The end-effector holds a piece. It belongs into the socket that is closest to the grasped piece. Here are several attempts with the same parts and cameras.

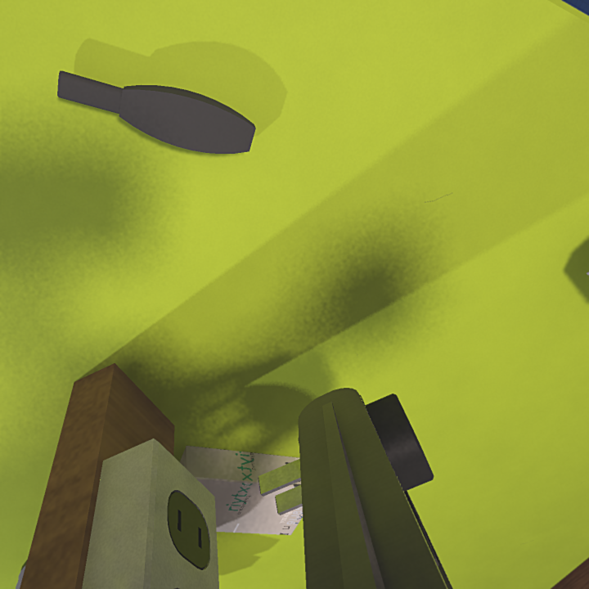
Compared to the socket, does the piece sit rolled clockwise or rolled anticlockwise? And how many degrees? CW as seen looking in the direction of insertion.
0°
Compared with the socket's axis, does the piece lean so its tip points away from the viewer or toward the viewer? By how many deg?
0°
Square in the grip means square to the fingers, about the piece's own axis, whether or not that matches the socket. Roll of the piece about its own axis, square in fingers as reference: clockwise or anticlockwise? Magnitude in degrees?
anticlockwise, 24°
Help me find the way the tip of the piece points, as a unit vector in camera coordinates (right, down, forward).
[-0.90, 0.42, 0.10]

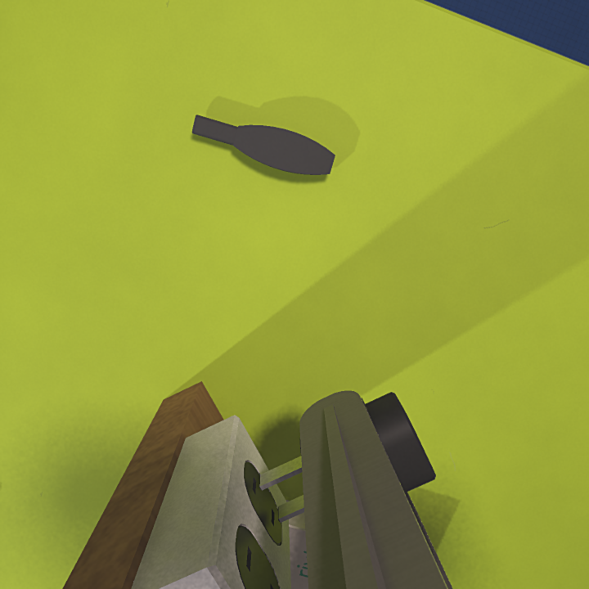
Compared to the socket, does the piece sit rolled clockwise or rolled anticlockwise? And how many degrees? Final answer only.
0°
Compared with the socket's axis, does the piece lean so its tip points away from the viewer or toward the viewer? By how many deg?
0°
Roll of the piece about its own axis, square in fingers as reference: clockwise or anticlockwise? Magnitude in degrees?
0°
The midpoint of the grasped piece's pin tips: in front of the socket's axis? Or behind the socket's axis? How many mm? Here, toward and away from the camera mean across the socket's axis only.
0 mm
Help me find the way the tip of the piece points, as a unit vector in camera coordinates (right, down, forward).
[-0.90, 0.44, 0.07]

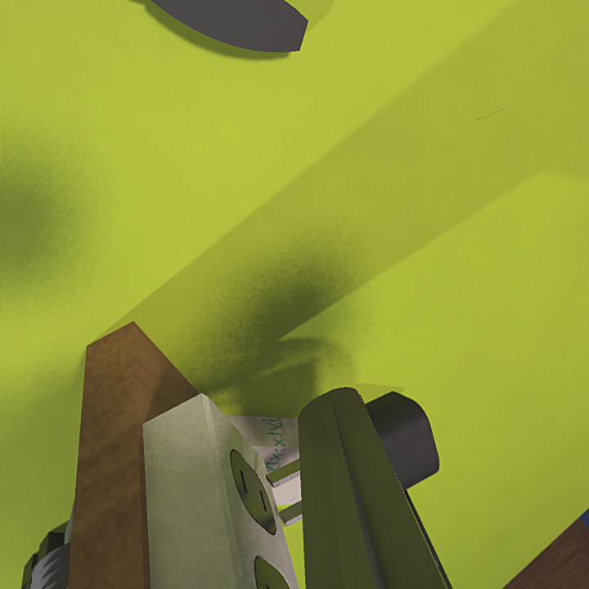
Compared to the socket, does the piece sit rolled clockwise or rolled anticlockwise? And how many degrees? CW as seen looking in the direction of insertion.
clockwise, 27°
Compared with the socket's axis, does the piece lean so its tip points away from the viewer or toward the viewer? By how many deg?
toward, 21°
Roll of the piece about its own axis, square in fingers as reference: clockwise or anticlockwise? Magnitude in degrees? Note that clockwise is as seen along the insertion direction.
anticlockwise, 1°
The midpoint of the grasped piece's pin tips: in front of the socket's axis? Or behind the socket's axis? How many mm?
behind, 7 mm
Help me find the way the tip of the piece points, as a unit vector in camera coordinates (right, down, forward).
[-0.89, 0.33, -0.31]

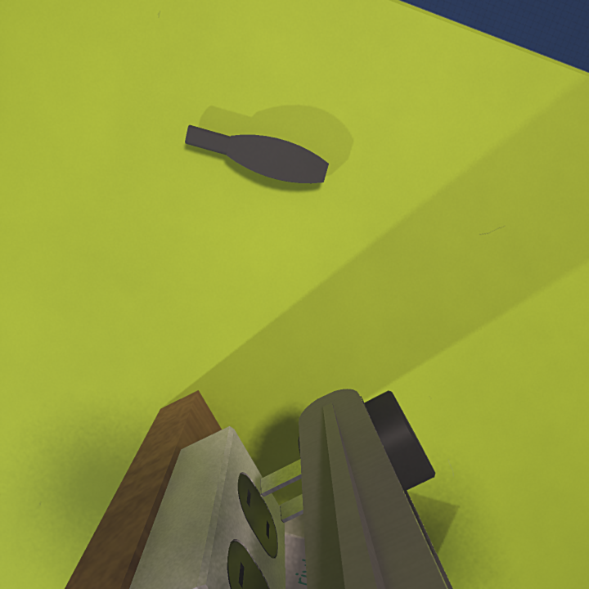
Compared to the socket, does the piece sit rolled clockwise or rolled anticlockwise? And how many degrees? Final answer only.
anticlockwise, 10°
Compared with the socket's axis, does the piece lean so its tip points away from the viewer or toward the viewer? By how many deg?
away, 2°
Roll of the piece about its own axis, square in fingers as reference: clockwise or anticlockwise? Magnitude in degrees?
anticlockwise, 10°
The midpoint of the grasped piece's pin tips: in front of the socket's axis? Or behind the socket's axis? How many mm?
behind, 1 mm
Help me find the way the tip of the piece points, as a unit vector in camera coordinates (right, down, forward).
[-0.87, 0.47, 0.11]

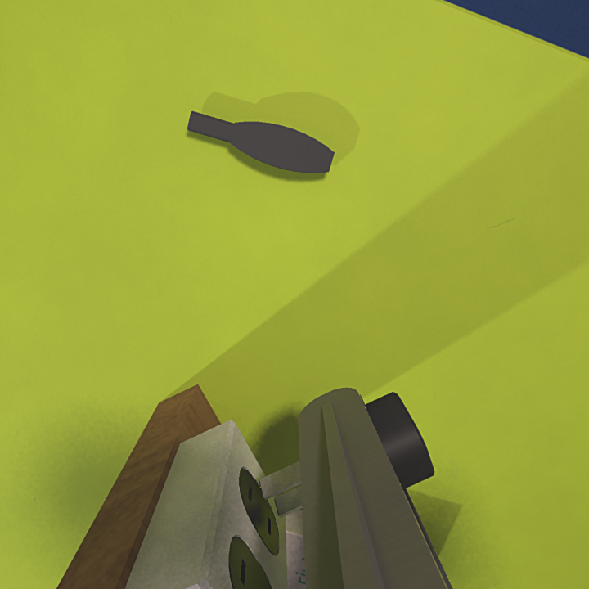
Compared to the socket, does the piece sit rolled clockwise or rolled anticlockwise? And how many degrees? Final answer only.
anticlockwise, 27°
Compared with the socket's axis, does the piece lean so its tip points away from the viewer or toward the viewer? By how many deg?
toward, 3°
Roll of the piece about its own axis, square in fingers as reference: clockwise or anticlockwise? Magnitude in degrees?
anticlockwise, 27°
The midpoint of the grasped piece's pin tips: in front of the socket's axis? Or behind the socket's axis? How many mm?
behind, 3 mm
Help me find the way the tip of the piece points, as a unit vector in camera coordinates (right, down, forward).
[-0.91, 0.42, 0.02]

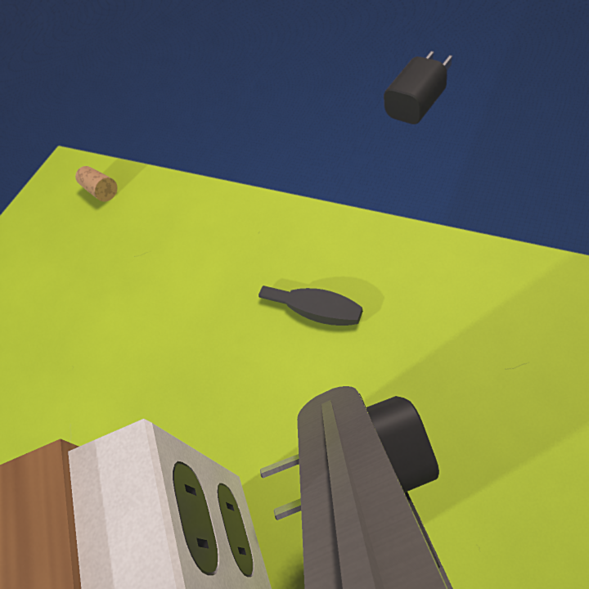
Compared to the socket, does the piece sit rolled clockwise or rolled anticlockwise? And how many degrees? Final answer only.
anticlockwise, 28°
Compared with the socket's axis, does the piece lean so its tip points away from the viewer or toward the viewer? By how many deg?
toward, 8°
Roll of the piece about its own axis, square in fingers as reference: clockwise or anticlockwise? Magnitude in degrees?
clockwise, 16°
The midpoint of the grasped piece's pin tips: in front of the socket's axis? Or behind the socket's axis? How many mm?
behind, 1 mm
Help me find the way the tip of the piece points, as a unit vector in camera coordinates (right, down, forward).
[-0.94, 0.32, -0.13]
